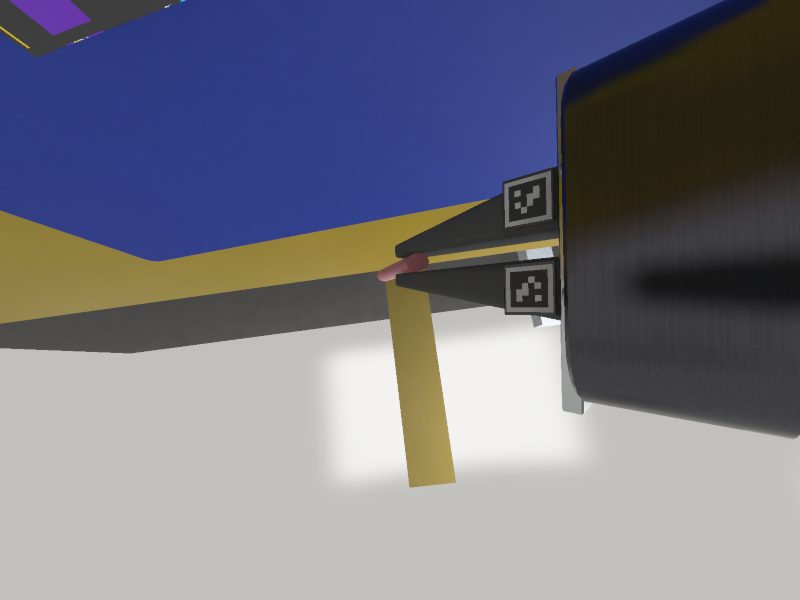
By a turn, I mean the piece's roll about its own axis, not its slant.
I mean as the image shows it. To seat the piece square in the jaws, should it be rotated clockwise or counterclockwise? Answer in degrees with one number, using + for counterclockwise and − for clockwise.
-10
